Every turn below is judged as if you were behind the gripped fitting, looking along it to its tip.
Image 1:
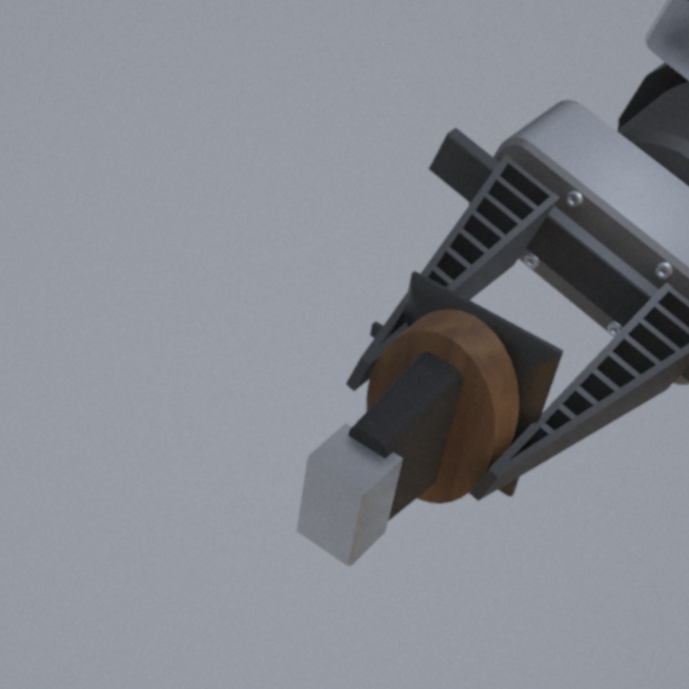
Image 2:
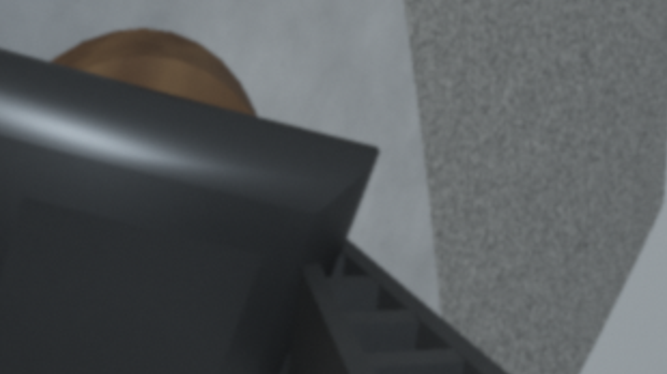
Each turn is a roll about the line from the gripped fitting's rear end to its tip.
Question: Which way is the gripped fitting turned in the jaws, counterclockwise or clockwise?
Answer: clockwise
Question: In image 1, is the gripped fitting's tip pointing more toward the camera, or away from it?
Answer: toward
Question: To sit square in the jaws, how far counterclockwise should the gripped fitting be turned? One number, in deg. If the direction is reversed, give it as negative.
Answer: 15
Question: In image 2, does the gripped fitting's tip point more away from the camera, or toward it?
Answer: away
